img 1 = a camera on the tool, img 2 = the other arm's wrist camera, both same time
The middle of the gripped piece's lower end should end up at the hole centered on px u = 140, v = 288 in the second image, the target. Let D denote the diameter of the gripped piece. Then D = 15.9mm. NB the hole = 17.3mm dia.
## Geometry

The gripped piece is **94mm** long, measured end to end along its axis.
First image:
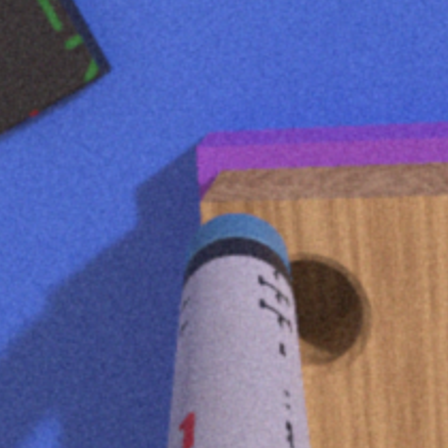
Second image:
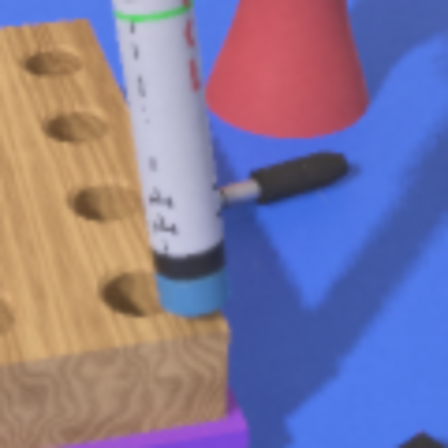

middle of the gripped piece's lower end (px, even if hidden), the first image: [236, 257]
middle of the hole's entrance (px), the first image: [306, 316]
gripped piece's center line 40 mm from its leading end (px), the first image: [238, 405]
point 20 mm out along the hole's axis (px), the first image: [300, 362]
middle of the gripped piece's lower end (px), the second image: [195, 300]
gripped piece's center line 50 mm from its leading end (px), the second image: [165, 90]
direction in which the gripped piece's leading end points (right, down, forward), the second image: [0.14, 0.89, 0.44]
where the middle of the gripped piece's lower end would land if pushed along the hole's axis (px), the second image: [195, 309]
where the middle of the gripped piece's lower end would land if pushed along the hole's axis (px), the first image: [238, 253]
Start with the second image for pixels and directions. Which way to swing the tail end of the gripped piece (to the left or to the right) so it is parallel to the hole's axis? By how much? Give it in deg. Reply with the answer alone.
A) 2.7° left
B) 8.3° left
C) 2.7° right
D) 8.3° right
D
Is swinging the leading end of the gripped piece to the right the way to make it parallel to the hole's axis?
no
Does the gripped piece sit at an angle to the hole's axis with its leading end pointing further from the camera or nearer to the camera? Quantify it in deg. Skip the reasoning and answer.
nearer, 8.8°
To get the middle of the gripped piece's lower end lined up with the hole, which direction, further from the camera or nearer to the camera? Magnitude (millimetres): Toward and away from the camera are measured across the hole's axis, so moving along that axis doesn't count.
further, 7 mm
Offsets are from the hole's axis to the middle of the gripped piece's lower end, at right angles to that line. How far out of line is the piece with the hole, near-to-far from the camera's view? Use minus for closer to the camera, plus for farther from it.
-7 mm
